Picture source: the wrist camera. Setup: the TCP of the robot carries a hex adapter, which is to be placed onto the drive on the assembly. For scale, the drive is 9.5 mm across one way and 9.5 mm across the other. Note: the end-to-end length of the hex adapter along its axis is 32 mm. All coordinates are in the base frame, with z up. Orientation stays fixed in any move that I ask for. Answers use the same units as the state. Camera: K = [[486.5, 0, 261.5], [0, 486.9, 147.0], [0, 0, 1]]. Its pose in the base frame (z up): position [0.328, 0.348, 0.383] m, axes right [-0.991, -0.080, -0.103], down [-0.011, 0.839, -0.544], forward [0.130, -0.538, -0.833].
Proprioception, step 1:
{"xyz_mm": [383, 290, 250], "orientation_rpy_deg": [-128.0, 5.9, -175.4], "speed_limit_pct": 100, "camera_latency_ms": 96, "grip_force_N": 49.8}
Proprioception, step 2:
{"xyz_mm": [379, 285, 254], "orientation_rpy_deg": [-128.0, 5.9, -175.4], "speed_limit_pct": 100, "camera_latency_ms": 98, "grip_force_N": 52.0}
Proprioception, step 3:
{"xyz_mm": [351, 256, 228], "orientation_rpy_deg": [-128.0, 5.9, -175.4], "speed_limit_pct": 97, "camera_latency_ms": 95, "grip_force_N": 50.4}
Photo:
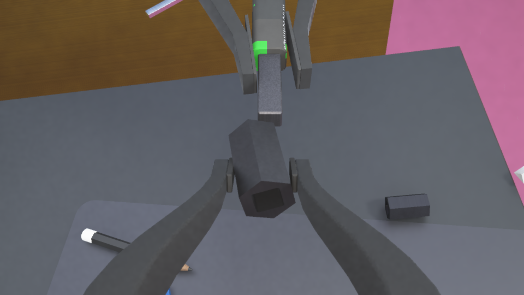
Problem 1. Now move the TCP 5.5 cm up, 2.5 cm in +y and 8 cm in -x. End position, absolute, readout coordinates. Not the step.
[271, 281, 283]
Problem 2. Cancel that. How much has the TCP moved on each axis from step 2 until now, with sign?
[-28, -29, -26]
